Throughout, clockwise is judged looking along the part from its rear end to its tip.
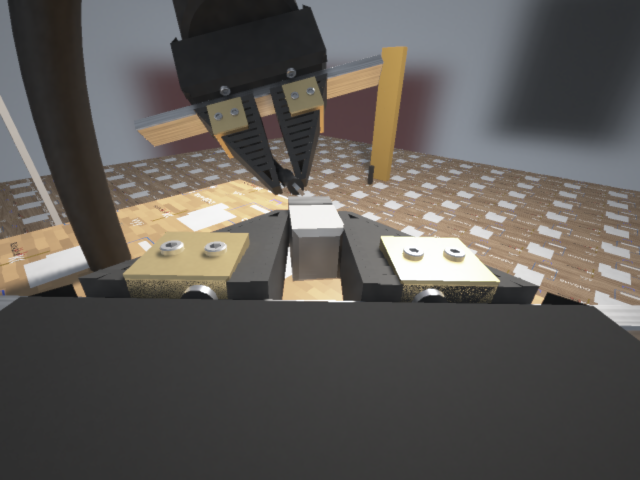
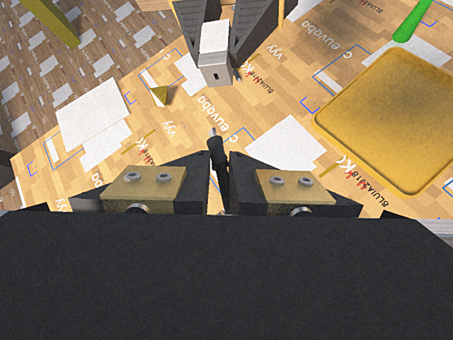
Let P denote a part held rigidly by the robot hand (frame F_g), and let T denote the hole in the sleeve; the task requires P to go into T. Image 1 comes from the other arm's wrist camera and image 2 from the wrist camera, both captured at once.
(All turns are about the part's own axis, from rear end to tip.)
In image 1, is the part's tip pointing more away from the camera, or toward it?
Toward
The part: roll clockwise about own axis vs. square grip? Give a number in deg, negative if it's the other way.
22
